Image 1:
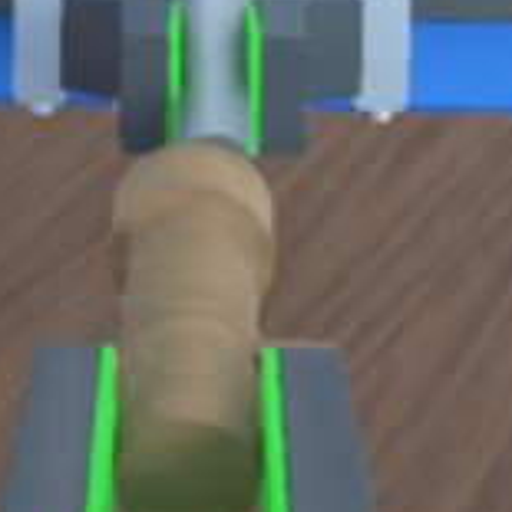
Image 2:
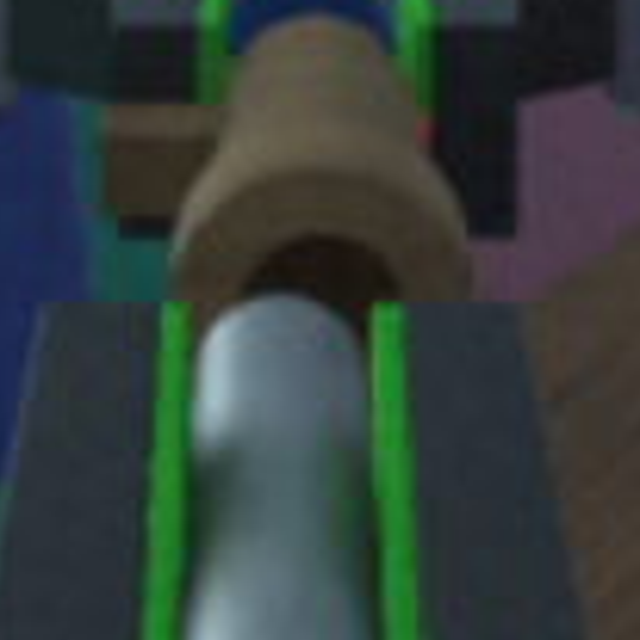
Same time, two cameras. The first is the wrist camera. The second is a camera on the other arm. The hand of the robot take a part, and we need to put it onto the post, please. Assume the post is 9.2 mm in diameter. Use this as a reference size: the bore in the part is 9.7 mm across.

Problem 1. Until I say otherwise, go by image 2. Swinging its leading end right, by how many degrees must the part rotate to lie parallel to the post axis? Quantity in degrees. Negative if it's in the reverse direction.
0

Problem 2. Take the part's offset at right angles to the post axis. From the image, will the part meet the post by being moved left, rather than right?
Yes

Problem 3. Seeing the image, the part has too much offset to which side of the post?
The right
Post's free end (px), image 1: (213, 168)
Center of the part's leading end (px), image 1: (192, 213)
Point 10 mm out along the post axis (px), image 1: (213, 208)
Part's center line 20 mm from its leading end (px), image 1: (190, 305)
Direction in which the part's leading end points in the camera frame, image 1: [0.02, -0.33, 0.94]
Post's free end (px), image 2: (280, 378)
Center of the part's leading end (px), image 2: (322, 314)
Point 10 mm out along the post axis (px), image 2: (280, 322)
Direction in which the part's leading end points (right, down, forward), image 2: [0.00, 0.09, -1.00]
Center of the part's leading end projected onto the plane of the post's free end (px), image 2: (325, 377)
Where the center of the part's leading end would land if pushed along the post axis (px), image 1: (193, 168)
